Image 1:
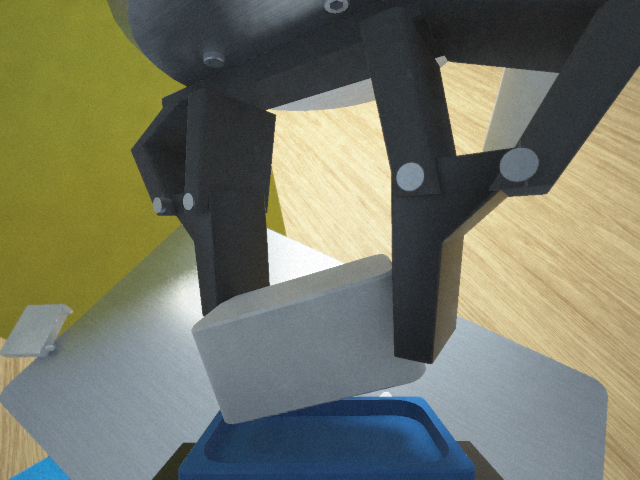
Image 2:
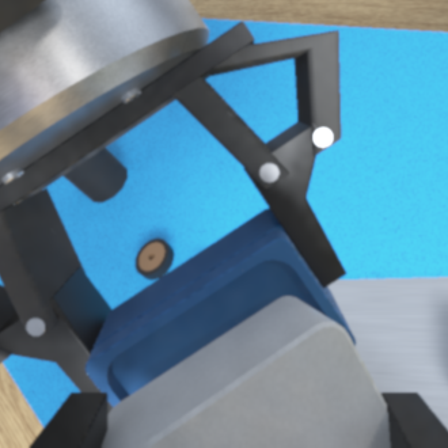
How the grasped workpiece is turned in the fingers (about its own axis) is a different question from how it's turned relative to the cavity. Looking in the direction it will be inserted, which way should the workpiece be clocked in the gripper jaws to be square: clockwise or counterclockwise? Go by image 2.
Clockwise

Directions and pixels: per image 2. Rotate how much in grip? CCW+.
-28°

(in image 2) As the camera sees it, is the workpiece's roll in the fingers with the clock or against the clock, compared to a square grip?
against the clock

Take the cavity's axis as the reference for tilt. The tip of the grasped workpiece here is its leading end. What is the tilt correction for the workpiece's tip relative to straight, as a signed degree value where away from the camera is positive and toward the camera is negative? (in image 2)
-17°

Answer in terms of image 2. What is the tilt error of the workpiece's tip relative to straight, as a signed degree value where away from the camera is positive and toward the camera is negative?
+17°

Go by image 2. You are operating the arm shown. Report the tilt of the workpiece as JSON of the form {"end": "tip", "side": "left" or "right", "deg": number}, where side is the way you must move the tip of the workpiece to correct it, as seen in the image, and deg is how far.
{"end": "tip", "side": "right", "deg": 9}

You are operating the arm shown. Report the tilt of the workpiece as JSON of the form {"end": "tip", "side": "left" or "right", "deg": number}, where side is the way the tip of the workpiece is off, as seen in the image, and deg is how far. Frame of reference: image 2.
{"end": "tip", "side": "left", "deg": 9}

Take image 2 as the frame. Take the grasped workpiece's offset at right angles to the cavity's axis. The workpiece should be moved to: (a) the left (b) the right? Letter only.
a

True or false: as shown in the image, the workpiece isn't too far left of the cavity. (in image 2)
True

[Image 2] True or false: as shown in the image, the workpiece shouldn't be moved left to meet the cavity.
False

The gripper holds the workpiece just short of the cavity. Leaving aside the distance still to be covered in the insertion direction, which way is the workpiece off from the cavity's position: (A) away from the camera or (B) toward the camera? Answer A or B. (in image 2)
A

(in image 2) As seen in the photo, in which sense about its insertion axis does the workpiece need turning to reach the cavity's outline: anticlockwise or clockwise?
anticlockwise

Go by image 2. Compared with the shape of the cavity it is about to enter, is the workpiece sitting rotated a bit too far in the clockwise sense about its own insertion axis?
Yes
